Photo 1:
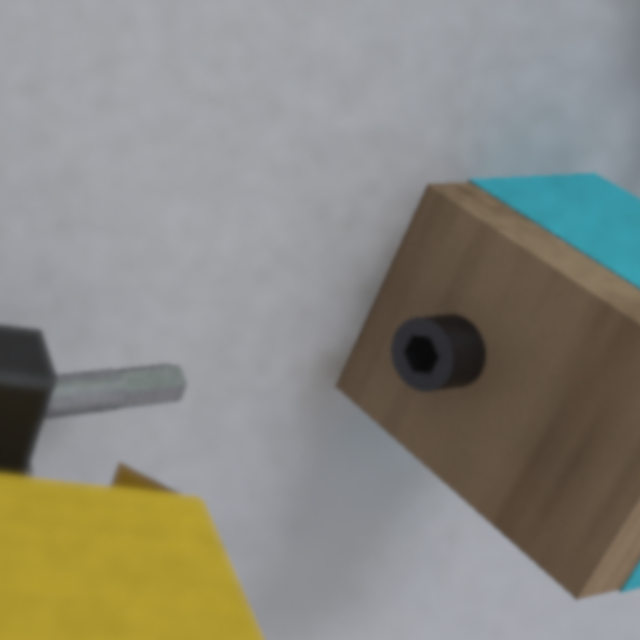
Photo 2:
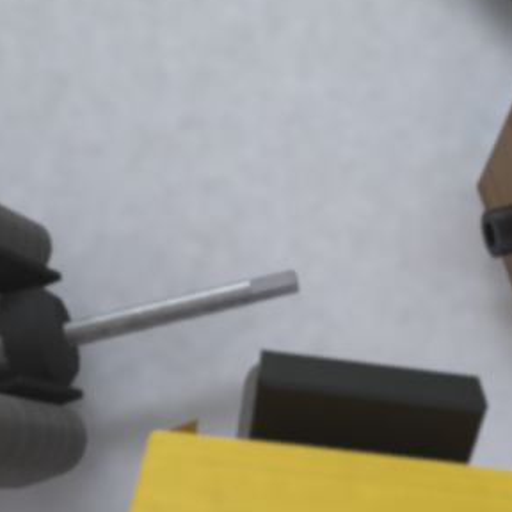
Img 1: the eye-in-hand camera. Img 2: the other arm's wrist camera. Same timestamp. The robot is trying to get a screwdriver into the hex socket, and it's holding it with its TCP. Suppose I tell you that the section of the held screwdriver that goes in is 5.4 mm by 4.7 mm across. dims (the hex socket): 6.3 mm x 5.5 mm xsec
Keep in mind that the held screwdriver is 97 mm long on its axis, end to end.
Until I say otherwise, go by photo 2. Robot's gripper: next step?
It's lined up and straight, so push it straight in.
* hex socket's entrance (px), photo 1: (421,354)
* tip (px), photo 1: (175,382)
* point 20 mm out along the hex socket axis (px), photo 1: (314,367)
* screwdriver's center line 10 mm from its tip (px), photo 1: (112,389)
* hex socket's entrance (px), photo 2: (490,234)
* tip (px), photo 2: (296,280)
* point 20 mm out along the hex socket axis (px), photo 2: (403,255)
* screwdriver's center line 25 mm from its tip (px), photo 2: (181,308)
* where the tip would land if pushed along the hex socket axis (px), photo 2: (489,234)
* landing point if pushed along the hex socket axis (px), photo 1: (420,352)
